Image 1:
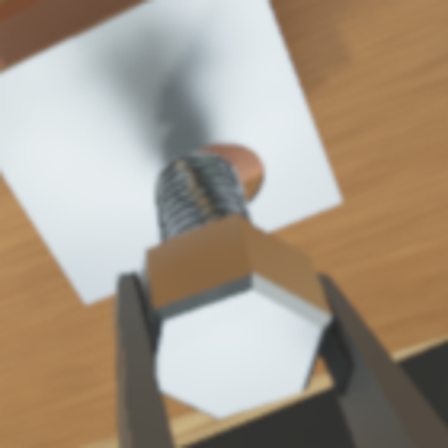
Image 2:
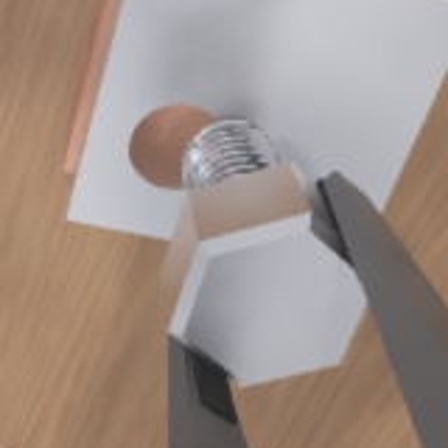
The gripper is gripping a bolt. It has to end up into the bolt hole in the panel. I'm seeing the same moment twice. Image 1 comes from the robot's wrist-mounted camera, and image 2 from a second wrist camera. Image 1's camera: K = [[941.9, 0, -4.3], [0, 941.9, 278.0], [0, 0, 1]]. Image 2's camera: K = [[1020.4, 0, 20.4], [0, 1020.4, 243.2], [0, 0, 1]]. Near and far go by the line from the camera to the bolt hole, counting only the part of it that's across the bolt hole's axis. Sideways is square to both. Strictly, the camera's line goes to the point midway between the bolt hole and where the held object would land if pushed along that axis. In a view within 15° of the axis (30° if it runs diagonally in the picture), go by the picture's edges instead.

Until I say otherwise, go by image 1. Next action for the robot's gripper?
Swing the bolt's tail end 2 degrees to the right, pivoting on its tip. Shift the bolt 5.7 mm to the right and 8.4 mm further from the camera. Then guide it straight in.

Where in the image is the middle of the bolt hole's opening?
(220,180)

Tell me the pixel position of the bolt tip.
(195,187)

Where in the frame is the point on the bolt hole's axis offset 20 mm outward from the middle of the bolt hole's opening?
(237,230)

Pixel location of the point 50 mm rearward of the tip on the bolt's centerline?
(230,339)

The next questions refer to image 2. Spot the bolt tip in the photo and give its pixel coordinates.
(228,161)

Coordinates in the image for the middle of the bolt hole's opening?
(176,148)

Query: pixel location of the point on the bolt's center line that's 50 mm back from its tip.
(271,295)

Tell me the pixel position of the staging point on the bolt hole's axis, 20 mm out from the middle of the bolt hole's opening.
(184,194)

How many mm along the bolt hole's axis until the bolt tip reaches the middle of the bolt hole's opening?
11.0 mm

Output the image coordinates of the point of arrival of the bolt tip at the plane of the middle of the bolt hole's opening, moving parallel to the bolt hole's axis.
(223,136)

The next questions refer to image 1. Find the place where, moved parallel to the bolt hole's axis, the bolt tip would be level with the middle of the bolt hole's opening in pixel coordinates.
(187,160)

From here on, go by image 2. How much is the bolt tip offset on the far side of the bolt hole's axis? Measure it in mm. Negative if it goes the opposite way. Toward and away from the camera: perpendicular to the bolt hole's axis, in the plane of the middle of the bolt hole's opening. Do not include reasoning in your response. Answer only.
-0.4

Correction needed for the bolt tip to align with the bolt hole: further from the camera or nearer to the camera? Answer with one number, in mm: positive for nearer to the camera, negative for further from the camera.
-0.4
